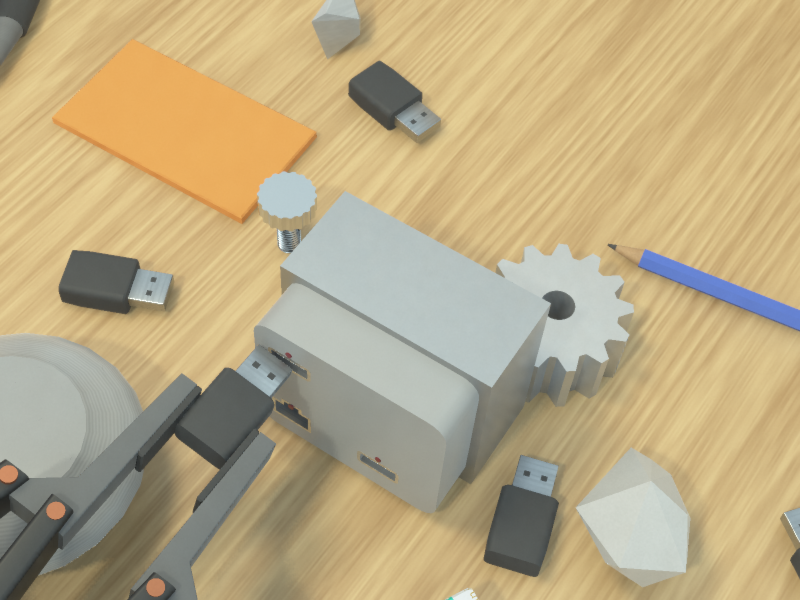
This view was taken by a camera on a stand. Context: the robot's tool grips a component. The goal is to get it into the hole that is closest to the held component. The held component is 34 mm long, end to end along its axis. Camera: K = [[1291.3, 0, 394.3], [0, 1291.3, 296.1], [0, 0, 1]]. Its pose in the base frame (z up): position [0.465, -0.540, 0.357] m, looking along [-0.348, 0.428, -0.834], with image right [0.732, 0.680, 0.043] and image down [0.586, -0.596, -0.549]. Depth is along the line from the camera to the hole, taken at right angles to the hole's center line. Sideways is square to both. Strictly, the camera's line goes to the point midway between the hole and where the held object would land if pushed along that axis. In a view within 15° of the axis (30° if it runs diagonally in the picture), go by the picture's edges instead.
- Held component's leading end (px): (274, 359)
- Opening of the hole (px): (289, 364)
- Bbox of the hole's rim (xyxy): [271, 349, 307, 379]
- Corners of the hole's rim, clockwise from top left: (271, 349), (307, 370), (307, 379), (271, 358)
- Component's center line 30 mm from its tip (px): (208, 437)
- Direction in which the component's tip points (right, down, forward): [0.54, -0.67, 0.51]
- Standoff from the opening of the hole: 1.2 mm
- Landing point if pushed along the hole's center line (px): (277, 356)
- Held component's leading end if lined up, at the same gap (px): (286, 367)
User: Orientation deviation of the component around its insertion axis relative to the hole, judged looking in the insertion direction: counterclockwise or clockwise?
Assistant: clockwise
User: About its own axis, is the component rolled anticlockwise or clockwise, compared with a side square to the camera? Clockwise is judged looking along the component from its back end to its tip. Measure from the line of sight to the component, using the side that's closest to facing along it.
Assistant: Anticlockwise
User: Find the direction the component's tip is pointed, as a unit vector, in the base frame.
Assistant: [-0.17, 0.98, -0.03]
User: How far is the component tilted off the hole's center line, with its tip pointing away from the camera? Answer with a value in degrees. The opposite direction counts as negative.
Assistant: +2
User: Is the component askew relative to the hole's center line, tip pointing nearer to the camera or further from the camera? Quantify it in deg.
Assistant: Further, 2 degrees
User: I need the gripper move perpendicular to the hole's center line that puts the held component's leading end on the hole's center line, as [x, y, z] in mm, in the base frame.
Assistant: [4.1, 0.7, -0.3]
